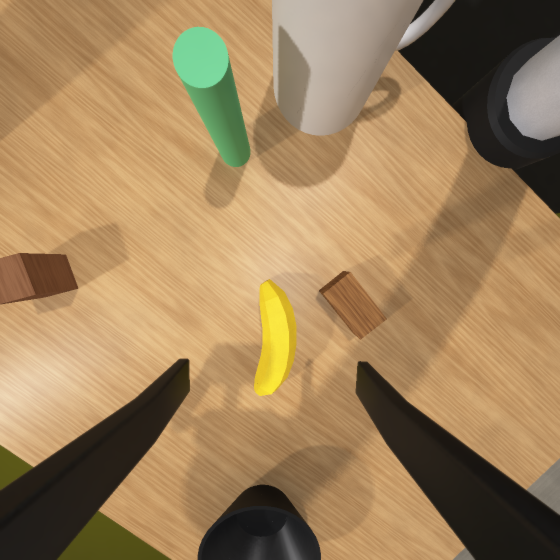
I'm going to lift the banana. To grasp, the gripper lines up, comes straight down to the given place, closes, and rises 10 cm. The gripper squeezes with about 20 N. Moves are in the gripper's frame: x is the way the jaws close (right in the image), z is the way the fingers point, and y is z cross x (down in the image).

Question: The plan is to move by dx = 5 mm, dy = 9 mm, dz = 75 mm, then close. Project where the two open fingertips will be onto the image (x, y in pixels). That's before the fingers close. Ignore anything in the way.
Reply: (231, 336) and (328, 338)

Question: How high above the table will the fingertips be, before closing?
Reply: 11 mm

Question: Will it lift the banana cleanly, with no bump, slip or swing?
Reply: Yes

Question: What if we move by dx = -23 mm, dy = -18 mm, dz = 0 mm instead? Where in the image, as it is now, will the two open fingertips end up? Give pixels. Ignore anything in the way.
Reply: (143, 341) and (314, 344)

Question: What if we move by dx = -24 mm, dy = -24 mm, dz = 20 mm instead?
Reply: (163, 319) and (307, 322)
